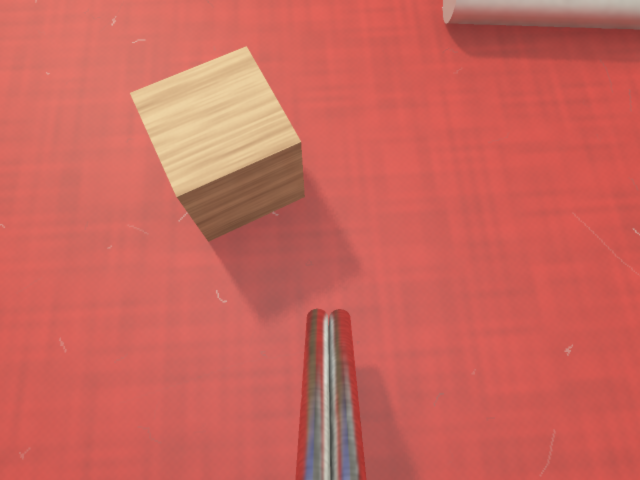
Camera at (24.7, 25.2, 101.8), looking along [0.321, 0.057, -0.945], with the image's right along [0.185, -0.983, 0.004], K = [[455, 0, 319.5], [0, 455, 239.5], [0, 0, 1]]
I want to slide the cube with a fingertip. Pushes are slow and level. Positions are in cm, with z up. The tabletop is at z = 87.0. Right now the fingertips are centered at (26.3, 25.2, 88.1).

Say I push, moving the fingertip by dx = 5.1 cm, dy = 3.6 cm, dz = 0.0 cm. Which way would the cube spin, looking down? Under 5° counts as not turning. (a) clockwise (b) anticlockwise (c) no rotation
b

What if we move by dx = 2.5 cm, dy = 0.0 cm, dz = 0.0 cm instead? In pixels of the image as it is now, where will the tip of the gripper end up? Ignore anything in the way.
(342, 261)
